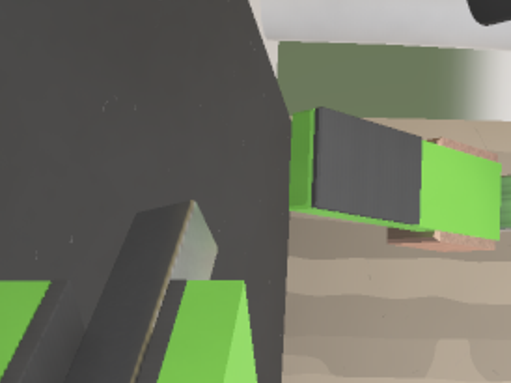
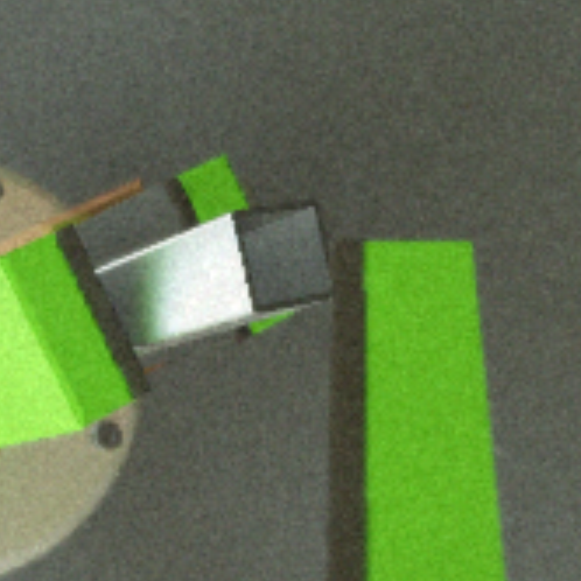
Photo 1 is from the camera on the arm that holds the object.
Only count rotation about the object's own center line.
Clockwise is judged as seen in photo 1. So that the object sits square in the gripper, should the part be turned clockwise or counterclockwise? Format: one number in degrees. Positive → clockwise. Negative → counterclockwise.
14.8
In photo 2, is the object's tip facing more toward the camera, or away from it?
toward
